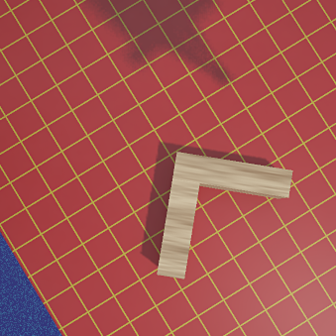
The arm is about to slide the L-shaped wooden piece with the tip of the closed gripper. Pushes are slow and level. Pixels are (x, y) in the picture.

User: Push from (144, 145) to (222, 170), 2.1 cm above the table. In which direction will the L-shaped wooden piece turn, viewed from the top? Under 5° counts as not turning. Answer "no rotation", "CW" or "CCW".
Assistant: CW
